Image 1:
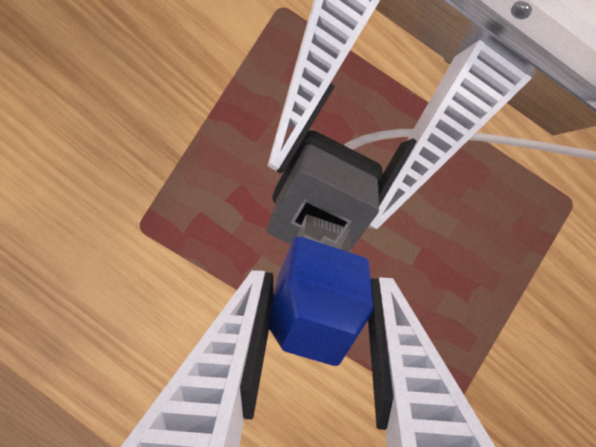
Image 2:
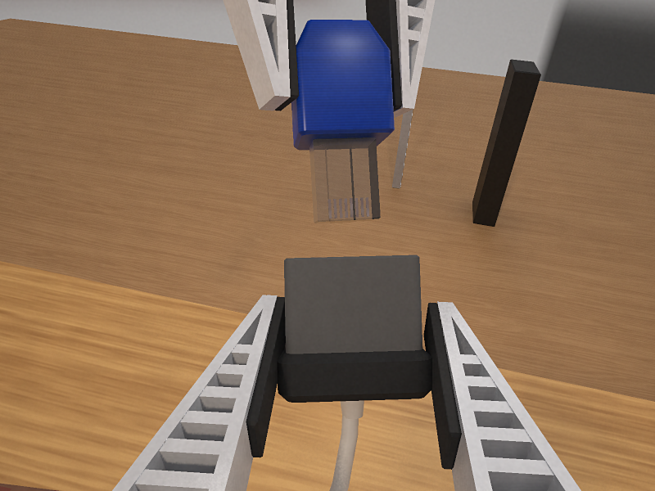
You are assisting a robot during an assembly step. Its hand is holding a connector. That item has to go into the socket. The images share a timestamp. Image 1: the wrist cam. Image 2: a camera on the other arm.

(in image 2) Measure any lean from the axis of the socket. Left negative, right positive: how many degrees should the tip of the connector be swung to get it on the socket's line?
-2°

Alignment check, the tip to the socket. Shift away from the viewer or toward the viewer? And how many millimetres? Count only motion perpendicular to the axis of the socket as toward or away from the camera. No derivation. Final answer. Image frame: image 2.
Away, 2.3 mm

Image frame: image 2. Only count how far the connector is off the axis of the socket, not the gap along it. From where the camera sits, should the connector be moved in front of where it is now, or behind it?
behind

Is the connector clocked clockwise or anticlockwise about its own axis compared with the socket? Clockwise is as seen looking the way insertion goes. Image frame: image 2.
Anticlockwise

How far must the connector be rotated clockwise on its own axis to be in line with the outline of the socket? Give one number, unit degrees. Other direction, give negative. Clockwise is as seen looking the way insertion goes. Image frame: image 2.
+7

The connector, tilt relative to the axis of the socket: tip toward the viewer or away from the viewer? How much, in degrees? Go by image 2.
Away, 3°

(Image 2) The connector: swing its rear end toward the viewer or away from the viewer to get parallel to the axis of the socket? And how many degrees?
Away, 3°
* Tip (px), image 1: (323, 231)
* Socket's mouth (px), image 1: (320, 221)
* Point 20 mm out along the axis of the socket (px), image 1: (313, 271)
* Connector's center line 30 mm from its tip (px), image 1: (319, 319)
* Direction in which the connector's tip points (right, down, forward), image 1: [0.08, -0.55, 0.83]
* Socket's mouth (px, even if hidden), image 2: (348, 257)
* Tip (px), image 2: (346, 221)
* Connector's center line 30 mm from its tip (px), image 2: (337, 62)
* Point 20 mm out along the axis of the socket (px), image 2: (345, 155)
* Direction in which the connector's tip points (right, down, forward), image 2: [0.06, 1.00, 0.00]
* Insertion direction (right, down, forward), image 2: [0.03, 1.00, -0.05]
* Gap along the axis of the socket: 6.8 mm
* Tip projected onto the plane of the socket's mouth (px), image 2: (347, 257)
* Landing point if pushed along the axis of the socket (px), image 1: (325, 216)
